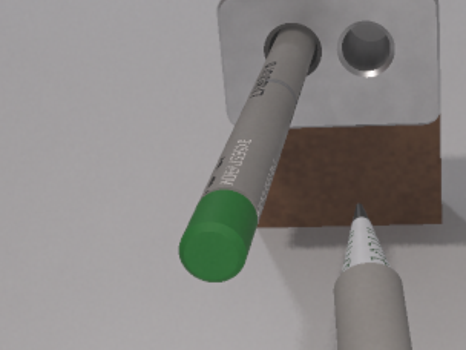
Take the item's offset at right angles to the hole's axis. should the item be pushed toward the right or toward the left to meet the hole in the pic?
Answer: toward the left
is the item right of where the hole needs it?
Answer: yes
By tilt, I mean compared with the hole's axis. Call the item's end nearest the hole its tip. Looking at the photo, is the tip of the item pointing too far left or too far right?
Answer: It's pointing too far left.
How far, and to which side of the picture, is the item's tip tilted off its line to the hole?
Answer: 8° to the left
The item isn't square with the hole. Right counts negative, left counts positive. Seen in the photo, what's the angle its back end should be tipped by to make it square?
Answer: 8°
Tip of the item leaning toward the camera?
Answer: Yes
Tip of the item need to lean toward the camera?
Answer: No
